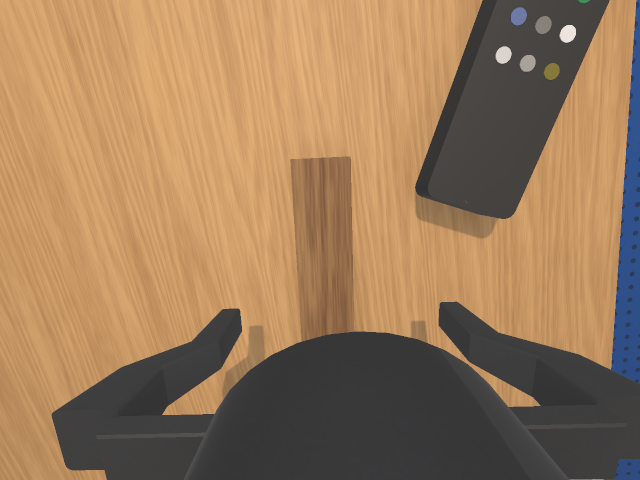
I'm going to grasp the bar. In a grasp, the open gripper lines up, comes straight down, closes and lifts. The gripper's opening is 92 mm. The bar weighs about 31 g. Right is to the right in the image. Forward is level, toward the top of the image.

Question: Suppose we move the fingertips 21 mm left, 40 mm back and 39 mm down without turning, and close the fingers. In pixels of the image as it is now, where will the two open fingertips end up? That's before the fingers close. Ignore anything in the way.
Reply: (229, 348) and (373, 343)

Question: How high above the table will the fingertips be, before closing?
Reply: 2 mm

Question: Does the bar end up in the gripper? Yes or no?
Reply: Yes
